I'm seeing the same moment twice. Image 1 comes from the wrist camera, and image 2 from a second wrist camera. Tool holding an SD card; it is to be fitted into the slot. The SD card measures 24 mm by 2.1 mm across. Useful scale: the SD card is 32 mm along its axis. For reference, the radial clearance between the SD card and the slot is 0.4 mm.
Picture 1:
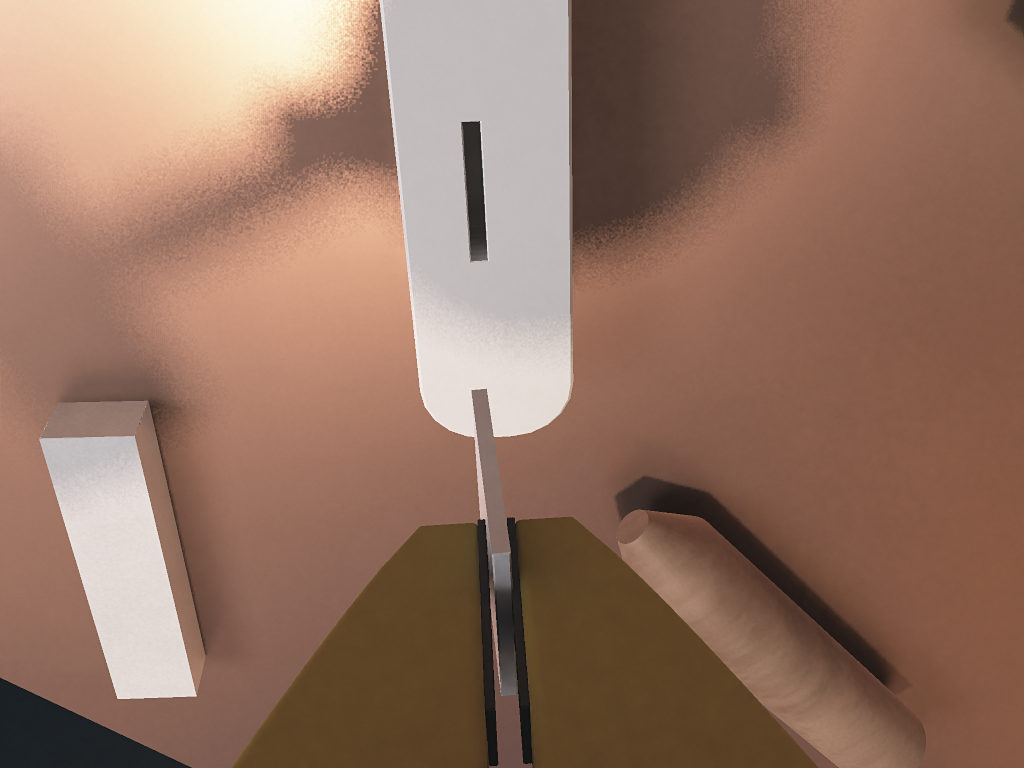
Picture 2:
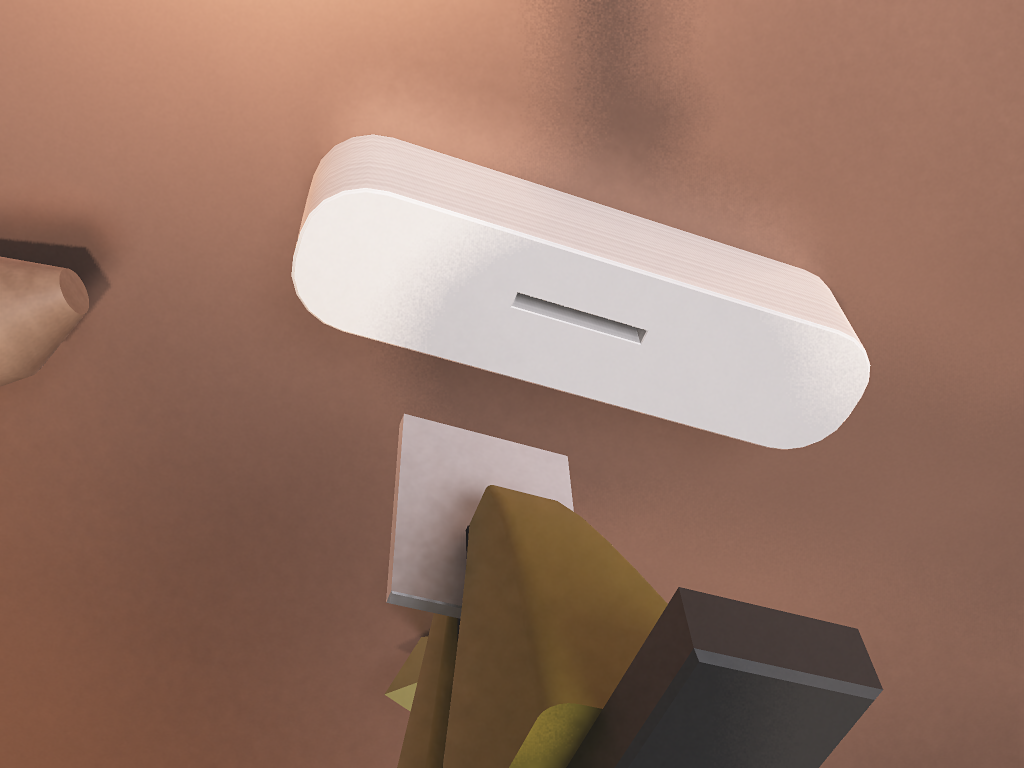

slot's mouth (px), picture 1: (475, 194)
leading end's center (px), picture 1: (483, 458)
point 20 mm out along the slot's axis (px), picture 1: (478, 252)
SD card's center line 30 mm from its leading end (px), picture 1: (504, 616)
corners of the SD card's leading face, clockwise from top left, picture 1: (471, 389), (486, 387), (494, 521), (480, 522)
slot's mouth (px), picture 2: (580, 319)
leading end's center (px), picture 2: (484, 439)
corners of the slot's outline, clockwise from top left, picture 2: (517, 293), (646, 331), (640, 343), (511, 306)
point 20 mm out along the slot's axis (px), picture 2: (593, 383)
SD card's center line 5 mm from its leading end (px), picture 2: (485, 463)
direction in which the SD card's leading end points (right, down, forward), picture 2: [-0.03, -0.61, 0.79]
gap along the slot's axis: 44 mm
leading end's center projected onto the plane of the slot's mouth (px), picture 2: (476, 283)
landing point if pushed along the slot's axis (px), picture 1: (475, 299)
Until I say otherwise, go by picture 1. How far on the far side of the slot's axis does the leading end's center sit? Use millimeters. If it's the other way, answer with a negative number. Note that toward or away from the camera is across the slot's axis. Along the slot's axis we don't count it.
+20
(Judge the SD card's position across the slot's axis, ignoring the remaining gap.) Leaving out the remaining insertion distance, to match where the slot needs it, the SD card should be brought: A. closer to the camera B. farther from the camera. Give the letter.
A
